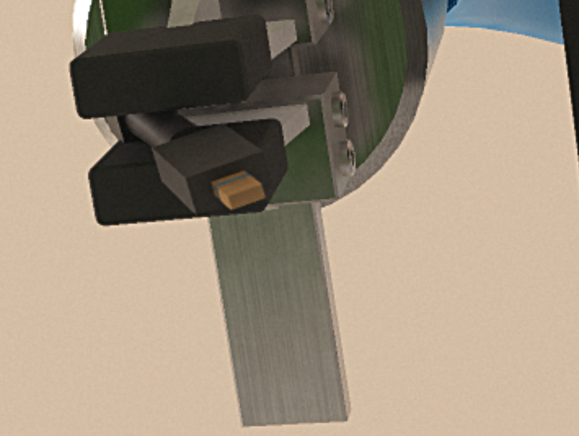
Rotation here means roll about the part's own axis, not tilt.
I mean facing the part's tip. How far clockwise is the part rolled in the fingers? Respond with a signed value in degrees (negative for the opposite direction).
-7.2
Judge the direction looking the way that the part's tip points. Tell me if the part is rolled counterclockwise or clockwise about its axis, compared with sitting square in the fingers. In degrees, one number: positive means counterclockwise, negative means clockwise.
-7.2
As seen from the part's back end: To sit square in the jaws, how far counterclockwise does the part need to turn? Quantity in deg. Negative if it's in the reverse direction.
7.2
